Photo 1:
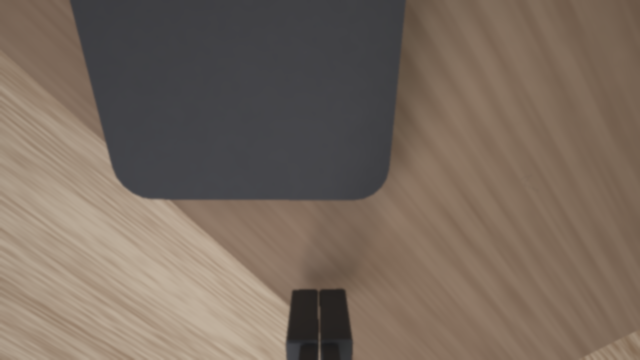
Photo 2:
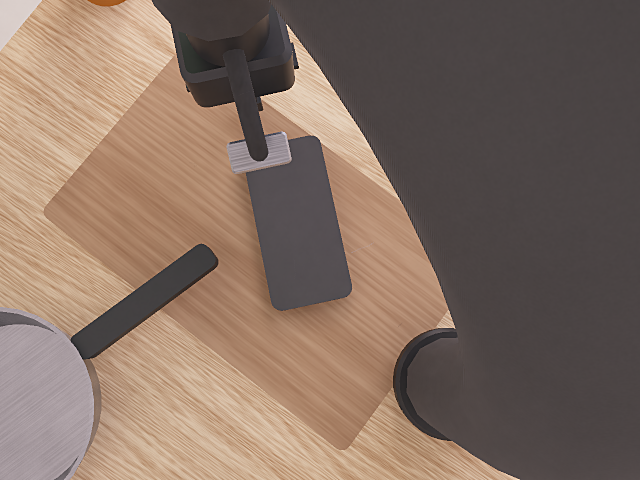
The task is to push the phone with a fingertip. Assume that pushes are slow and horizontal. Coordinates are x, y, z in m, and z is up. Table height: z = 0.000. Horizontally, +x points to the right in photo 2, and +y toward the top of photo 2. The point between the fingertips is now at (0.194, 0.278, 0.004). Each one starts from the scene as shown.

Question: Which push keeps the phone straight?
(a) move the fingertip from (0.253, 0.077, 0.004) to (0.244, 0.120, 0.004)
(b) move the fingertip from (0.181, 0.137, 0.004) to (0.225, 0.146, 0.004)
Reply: (a)

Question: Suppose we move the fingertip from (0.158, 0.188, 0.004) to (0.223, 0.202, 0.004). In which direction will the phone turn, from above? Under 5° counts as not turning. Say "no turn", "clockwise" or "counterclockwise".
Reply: clockwise

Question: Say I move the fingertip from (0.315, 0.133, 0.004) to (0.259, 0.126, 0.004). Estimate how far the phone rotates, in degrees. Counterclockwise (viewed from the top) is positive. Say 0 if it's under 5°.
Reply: -16

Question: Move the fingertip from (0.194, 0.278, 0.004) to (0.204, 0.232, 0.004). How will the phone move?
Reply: It slides along with almost no turn.

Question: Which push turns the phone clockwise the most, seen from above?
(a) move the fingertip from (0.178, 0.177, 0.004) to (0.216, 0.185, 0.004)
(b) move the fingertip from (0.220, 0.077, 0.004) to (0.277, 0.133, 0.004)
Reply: (a)

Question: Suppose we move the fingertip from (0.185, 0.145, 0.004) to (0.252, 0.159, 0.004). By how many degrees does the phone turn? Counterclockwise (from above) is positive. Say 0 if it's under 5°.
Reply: 33
